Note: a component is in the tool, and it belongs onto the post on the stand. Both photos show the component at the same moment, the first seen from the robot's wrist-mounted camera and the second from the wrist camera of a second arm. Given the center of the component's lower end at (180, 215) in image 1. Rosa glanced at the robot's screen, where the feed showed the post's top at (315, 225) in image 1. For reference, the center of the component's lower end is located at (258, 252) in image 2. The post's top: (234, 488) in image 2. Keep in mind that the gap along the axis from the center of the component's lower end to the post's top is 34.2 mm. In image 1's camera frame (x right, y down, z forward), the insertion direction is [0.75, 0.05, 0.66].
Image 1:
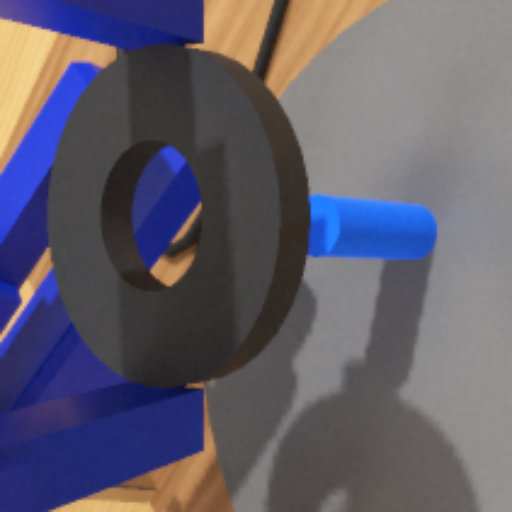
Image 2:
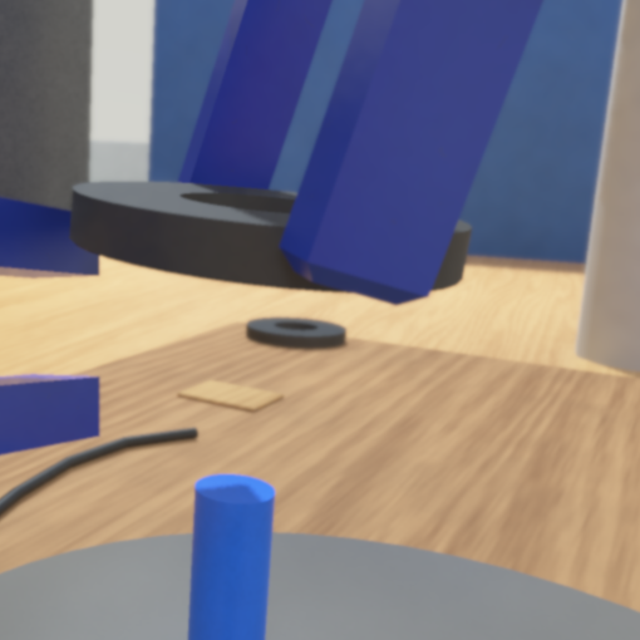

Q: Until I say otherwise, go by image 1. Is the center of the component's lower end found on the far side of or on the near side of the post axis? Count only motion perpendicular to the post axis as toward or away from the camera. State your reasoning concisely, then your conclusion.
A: Image 1: leading end at (180, 215), post at (315, 225)
Image 2: leading end at (258, 252), post at (234, 488)
Let g be the gap along the axis, d the offset away from image 1's camera, and s the offset downward in image 1
s ≈ -0.1 mm
In image 1 it looks 21.2 mm out along the axis: 0.65 g + 0.76 d = 21.2
In image 2 it looks 32.1 mm out along the axis: 0.93 g - 0.08 d - 0.35 s = 32.1
Solving: g = 34.4 mm, d = -1.5 mm
Answer: near side
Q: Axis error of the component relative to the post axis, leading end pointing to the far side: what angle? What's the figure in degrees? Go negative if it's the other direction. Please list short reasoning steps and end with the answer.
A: If it were straight, the component would be seen about 49° from end-on
It's seen about 46° from end-on
Its rear end leans 49 - 46 = 3° to the near side, so its leading end points to the far side
Answer: 3
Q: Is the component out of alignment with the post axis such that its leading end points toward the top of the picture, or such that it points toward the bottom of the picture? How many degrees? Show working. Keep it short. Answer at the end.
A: Leading end at (180, 215)
10 mm back along its center line: (132, 215)
If it were straight, that would be at (130, 212)
The difference has a component of 3.2 px toward the bottom of the picture
At about 6.63 px/mm, that's 3.2 / 6.63 = 0.5 mm
Its rear end leans asin(0.5 / 10) = 3° that way, so its leading end points toward the top of the picture
Answer: 3° up
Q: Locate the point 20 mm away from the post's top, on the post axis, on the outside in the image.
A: (237, 220)
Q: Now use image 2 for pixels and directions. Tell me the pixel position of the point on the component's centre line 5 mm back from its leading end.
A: (263, 216)
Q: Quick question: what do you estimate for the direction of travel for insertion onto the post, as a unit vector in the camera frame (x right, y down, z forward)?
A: [-0.02, 0.98, 0.20]
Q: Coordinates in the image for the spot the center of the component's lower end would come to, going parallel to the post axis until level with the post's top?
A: (244, 488)
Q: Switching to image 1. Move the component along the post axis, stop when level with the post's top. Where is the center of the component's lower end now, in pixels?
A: (321, 225)
